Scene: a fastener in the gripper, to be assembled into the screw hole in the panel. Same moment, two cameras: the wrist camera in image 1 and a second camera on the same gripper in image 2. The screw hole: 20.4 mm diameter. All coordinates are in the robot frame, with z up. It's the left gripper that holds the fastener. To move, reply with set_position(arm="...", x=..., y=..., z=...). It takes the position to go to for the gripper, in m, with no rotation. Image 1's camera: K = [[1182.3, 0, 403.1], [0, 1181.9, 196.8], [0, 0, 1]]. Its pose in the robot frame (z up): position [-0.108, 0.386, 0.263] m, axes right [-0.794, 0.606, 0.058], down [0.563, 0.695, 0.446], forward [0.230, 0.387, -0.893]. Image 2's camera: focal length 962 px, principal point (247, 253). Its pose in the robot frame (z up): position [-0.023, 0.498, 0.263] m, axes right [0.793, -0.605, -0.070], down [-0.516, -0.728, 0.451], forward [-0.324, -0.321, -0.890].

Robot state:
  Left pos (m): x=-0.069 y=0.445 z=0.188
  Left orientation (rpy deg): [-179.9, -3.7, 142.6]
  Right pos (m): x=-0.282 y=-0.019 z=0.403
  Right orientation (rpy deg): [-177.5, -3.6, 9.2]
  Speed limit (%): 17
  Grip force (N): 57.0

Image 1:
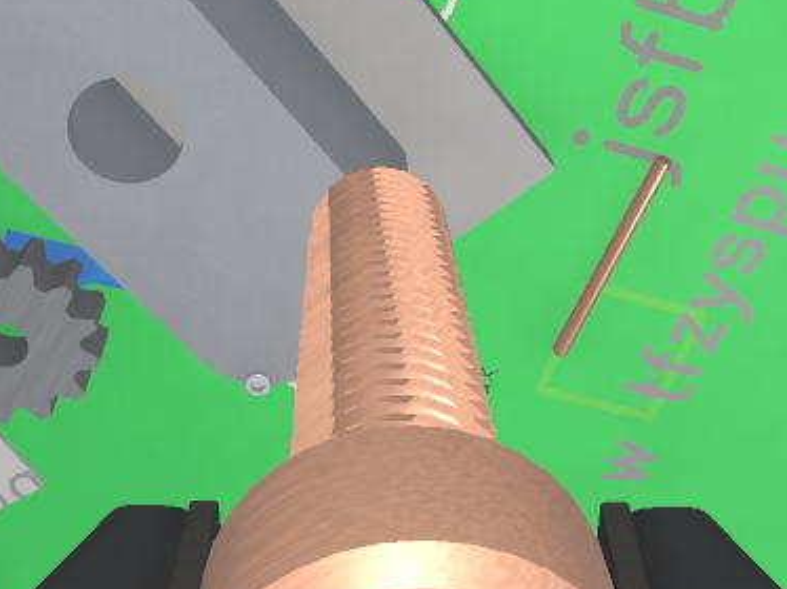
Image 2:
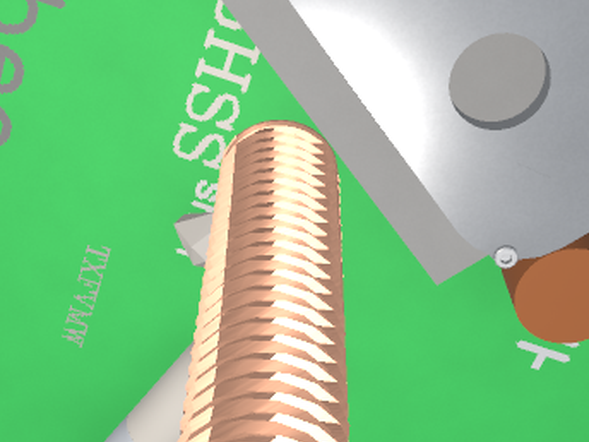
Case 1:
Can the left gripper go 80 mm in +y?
set_position(arm="left", x=-0.069, y=0.525, z=0.188)
